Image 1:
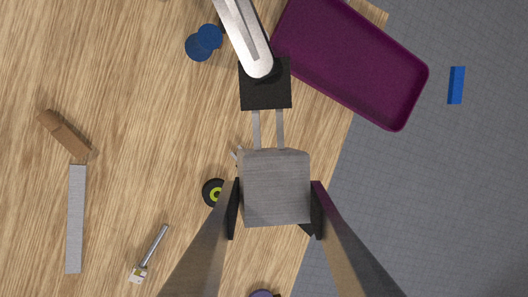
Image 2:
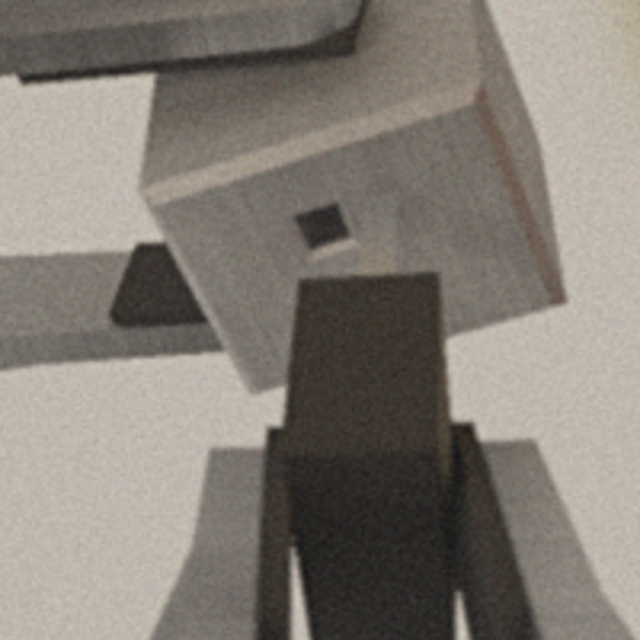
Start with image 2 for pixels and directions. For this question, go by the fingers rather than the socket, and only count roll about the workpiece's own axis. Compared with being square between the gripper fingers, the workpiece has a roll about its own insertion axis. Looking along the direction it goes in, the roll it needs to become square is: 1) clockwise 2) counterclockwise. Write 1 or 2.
1
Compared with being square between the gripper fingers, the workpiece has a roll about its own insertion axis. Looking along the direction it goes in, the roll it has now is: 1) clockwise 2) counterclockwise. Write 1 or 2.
2
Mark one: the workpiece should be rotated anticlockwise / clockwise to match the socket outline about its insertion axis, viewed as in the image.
anticlockwise
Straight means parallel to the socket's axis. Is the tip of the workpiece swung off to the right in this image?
Yes.
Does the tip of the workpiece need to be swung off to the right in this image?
No.
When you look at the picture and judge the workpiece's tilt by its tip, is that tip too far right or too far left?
The tip is too far right.
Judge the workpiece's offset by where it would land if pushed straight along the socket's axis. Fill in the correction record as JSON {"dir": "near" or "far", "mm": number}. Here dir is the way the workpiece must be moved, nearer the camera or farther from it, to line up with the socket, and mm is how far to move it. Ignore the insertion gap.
{"dir": "far", "mm": 2.7}
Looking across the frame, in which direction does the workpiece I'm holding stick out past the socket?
To the right.
